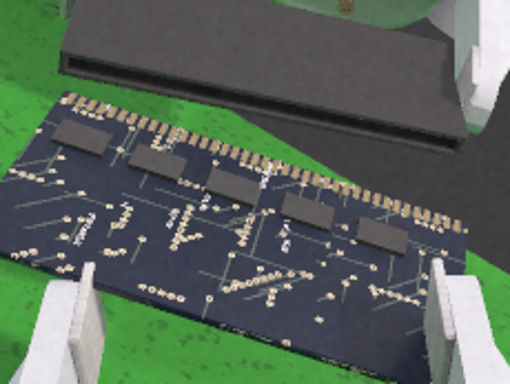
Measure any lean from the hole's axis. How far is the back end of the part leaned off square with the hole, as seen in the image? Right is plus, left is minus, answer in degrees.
-11°

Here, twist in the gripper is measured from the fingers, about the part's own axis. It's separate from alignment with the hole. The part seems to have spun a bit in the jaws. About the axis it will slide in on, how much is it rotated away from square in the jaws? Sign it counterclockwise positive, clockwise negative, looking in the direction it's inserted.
-16°

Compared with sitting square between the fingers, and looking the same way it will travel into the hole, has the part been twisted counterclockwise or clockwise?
clockwise

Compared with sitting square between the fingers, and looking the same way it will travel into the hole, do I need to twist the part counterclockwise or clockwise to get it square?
counterclockwise

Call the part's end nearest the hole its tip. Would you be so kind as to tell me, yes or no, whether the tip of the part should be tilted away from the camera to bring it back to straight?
No

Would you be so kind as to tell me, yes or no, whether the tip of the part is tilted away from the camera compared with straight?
Yes

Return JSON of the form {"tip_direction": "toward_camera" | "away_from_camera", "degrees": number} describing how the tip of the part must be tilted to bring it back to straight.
{"tip_direction": "toward_camera", "degrees": 3}
